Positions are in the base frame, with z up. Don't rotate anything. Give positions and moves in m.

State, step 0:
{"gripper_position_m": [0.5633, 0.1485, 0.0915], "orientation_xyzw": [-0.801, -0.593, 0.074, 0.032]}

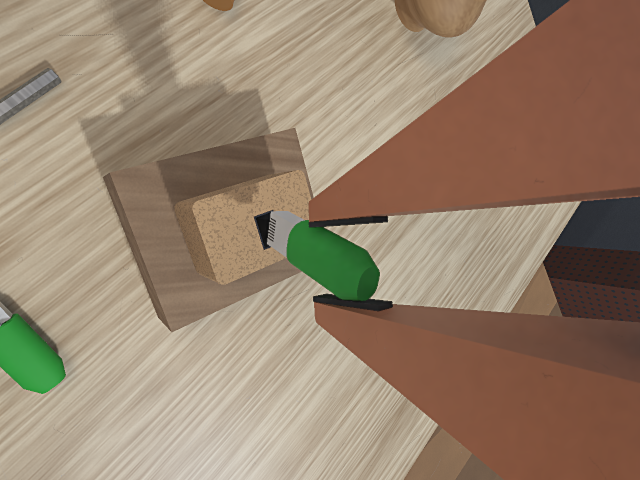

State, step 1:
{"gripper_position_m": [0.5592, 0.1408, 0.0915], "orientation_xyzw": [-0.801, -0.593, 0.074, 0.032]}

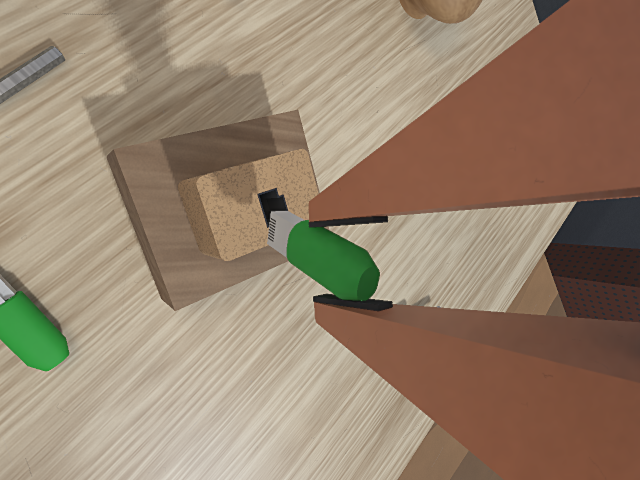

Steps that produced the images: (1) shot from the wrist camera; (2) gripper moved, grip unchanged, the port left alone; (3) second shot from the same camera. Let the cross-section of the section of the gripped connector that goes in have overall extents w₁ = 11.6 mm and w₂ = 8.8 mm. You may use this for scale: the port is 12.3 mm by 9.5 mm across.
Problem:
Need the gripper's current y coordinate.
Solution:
0.1408 m
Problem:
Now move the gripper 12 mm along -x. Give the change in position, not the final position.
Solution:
[-0.0120, 0.0000, 0.0000]
